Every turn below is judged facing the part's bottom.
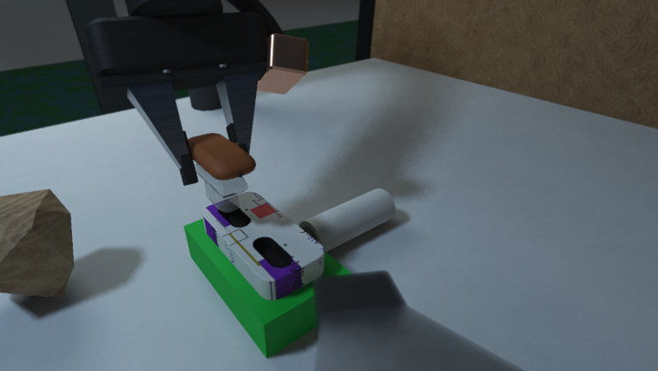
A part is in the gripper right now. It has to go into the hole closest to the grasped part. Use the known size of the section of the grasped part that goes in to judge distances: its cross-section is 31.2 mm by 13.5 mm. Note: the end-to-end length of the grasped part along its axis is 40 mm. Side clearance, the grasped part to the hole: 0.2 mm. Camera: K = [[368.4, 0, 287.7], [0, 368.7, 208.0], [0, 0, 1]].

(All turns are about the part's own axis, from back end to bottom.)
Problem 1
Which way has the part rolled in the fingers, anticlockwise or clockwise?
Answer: clockwise
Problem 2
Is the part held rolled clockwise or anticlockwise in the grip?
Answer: clockwise
